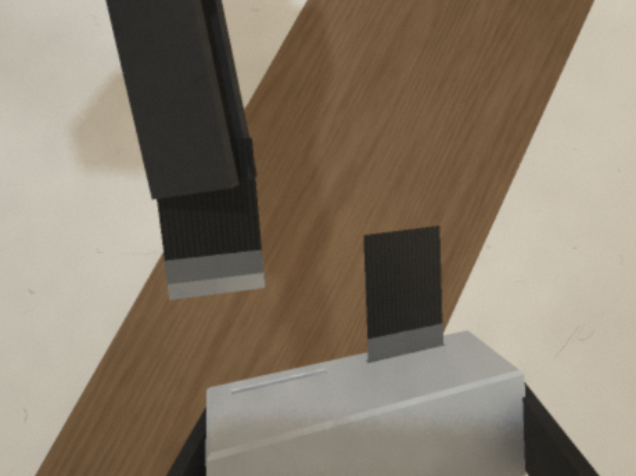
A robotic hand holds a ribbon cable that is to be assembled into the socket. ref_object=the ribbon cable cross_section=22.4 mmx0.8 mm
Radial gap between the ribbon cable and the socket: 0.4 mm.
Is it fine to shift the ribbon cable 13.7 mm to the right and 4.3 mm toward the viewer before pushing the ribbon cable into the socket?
No. Swing the ribbon cable's tail end 6° away from the viewer, pivoting on its tip. Roll it 8° anticlockwise, as seen from its tail end. Then make that move, and guide it straight in.
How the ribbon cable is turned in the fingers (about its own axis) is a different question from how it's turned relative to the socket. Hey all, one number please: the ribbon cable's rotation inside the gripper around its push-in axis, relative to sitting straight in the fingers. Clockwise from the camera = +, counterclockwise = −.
-21°
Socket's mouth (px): (280, 380)
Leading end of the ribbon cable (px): (218, 292)
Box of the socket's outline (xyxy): [232, 368, 326, 393]
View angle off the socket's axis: 60°
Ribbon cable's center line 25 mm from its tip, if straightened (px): (212, 192)
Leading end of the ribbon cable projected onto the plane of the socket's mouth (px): (223, 382)
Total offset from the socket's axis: 14.3 mm
